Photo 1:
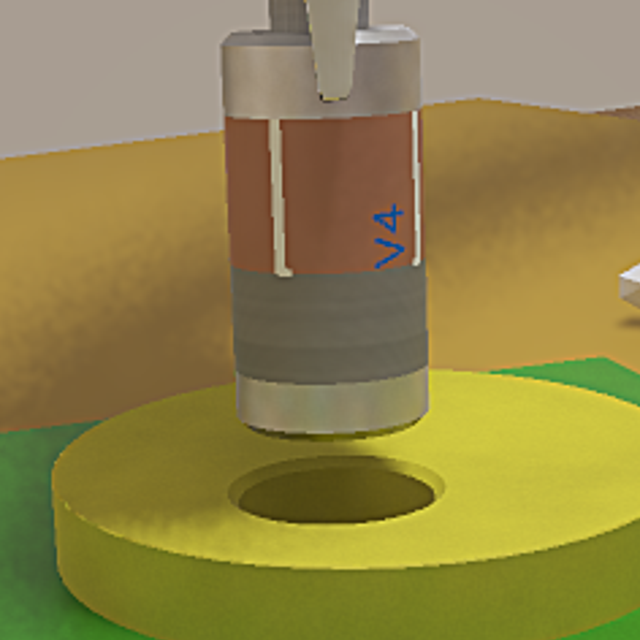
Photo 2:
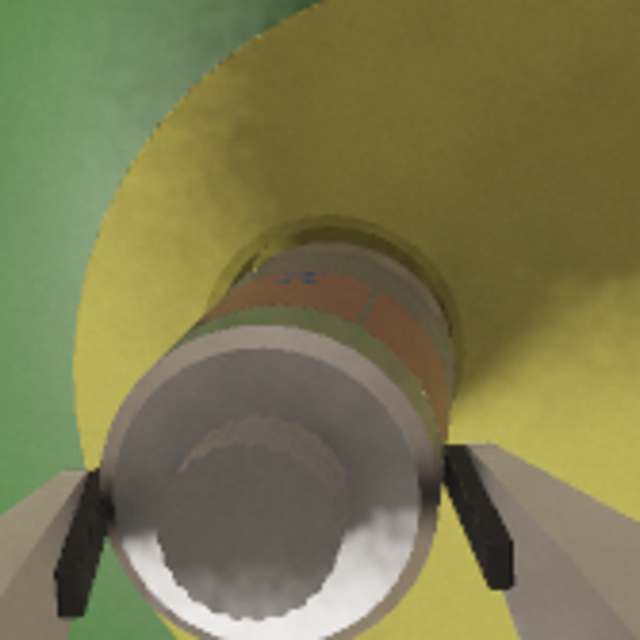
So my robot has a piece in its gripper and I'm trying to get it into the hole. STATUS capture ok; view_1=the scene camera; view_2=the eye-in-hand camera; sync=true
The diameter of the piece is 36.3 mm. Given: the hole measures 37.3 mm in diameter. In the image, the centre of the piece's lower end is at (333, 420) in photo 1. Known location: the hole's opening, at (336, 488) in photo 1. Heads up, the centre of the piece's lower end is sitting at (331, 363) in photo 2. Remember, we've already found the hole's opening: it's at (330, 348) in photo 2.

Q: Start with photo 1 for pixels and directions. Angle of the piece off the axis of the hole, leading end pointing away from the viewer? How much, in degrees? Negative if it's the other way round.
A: -3
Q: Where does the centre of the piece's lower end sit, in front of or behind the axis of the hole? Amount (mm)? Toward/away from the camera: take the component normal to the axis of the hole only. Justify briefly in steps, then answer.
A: Photo 1: leading end at (333, 420), hole at (336, 488)
Photo 2: leading end at (331, 363), hole at (330, 348)
Let g be the gap along the axis, d the offset away from photo 1's camera, and s the offset to the right in photo 1
s ≈ -0.2 mm
In photo 1 it looks 12.7 mm out along the axis: 0.95 g + 0.32 d = 12.7
In photo 2 it looks 1.5 mm across the axis (right is positive): 0.77 d + 0.64 s = 1.5
Solving: g = 12.7 mm, d = 2.1 mm
Final answer: Behind, 2.1 mm
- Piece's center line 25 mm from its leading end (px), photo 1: (328, 289)
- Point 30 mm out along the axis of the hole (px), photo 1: (331, 334)
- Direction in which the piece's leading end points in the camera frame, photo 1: [0.03, 0.98, 0.19]
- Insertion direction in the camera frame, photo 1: [0.03, 0.97, 0.25]
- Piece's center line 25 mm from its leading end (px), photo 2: (313, 400)
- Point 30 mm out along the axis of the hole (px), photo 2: (296, 389)
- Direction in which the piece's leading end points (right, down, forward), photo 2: [0.14, -0.21, 0.97]
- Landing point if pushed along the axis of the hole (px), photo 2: (343, 347)
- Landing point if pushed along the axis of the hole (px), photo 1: (335, 484)
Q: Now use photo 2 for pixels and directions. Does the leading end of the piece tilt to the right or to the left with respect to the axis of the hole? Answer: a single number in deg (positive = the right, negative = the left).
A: -3
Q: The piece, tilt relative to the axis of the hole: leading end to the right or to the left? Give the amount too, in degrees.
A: Left, 3°
